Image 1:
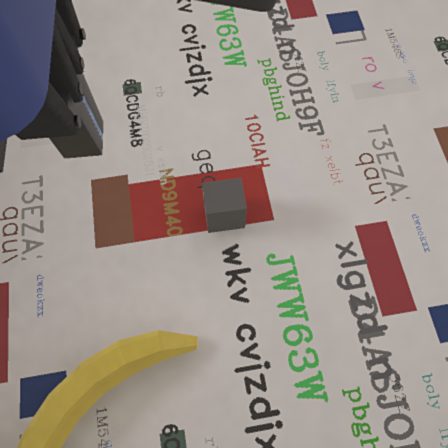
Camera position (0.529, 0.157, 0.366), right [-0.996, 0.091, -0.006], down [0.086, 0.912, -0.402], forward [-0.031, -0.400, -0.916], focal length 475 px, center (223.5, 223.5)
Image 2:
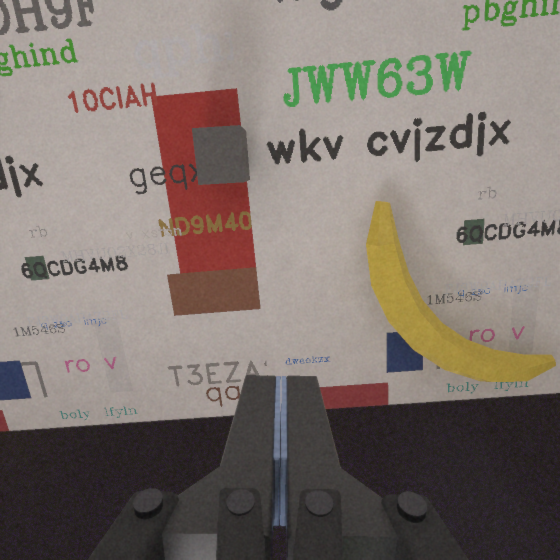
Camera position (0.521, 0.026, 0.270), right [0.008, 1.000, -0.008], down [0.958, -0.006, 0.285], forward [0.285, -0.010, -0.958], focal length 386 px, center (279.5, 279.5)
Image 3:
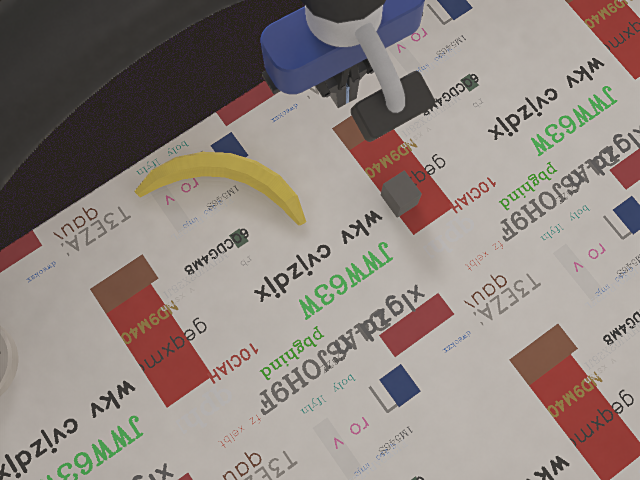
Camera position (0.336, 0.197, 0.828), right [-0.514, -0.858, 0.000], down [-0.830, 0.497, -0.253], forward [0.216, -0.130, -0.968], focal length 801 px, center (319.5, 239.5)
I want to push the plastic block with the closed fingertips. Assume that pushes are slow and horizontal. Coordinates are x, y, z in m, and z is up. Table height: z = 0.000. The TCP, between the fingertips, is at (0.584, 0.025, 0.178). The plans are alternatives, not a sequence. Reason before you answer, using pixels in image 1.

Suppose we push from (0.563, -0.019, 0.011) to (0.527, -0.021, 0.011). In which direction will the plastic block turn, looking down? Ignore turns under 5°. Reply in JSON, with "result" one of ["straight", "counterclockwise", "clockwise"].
Center of mass: (224, 206)
Path: (166, 206) to (210, 200)
Looking along the push, its line passes 0.010 m left of the center of mass.
Pushing on the left turns it clockwise.
Answer: {"result": "clockwise"}

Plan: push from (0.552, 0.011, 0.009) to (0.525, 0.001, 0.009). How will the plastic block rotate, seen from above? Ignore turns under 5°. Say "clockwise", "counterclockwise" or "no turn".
Center of mass: (224, 206)
Path: (182, 238) to (214, 224)
Looking along the push, its line passes 0.008 m right of the center of mass.
Pushing on the right turns it counterclockwise.
Answer: counterclockwise

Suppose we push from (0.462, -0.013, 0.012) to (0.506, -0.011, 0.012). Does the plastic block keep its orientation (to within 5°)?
Center of mass: (224, 206)
Path: (288, 201) to (236, 208)
The line of the push goes through the center of mass.
That leaves almost no lever to turn it.
Answer: Yes.

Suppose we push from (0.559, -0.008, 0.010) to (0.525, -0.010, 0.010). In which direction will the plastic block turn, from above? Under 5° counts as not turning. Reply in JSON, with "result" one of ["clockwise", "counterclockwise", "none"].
Center of mass: (224, 206)
Path: (171, 217) to (213, 212)
The line of the push goes through the center of mass.
That leaves almost no lever to turn it.
Answer: {"result": "none"}

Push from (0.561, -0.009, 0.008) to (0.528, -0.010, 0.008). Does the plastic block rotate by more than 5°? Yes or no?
Center of mass: (224, 206)
Path: (169, 218) to (209, 213)
The line of the push goes through the center of mass.
That leaves almost no lever to turn it.
Answer: No

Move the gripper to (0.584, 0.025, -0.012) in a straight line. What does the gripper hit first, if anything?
Path of the gripper's tip: (83, 139) to (146, 267)
Height above the table: 0.178 m to -0.012 m
After 0.178 m, a finger hits the table at (133, 262).
Answer: The table
